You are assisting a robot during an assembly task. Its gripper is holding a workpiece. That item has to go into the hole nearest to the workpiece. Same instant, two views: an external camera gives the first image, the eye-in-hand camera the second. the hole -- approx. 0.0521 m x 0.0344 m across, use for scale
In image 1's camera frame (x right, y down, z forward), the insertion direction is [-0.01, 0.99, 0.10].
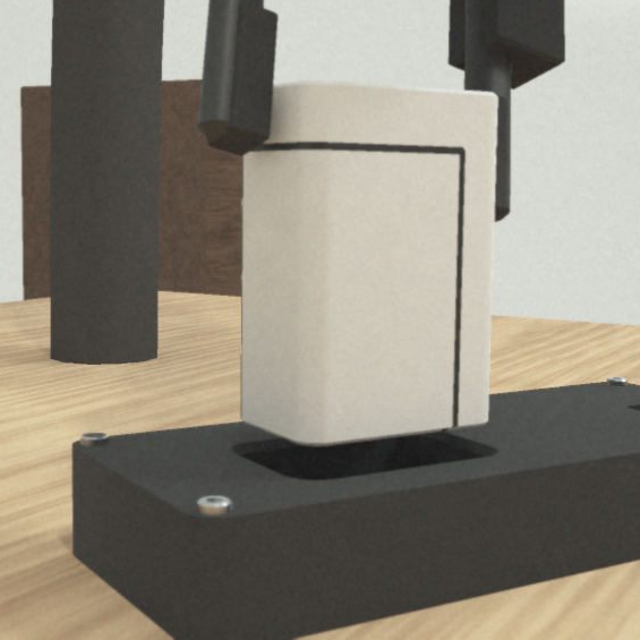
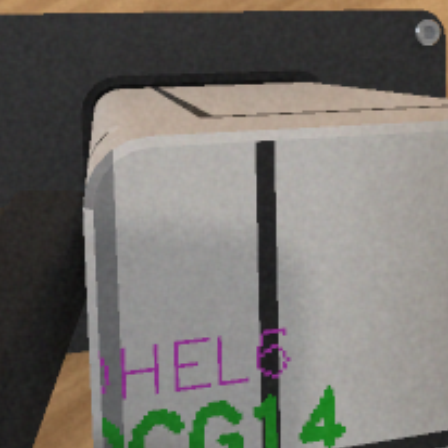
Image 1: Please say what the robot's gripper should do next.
It's lined up and straight, so guide it straight in.

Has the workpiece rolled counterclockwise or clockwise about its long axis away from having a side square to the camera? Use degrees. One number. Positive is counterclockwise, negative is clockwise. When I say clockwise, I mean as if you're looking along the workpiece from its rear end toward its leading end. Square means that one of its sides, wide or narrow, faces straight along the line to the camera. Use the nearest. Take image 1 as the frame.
34

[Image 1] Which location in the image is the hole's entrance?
(364, 449)

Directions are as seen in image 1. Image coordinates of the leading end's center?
(364, 422)

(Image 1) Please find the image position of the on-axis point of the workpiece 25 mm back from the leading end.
(366, 313)

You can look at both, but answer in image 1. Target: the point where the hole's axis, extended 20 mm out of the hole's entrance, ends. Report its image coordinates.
(365, 363)

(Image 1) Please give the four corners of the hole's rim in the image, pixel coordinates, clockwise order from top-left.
(229, 446), (411, 424), (500, 452), (305, 480)

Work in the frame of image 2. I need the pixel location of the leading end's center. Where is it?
(218, 163)

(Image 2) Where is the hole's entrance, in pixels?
(212, 159)

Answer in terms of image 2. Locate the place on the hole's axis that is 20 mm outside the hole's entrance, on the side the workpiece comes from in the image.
(232, 176)

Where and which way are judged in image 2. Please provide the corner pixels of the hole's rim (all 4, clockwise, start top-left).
(89, 86), (322, 78), (324, 224), (96, 244)

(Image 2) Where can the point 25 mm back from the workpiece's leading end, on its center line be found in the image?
(247, 189)

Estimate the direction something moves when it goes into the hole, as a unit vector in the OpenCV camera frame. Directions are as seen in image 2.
[-0.20, -0.06, 0.98]

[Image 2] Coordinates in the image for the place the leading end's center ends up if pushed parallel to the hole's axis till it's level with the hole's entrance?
(213, 158)

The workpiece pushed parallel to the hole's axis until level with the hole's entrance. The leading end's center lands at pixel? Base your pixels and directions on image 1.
(364, 449)

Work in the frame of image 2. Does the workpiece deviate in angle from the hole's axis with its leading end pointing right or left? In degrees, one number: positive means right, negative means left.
0

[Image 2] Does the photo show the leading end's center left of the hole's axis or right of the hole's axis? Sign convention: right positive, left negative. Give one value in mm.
0.1
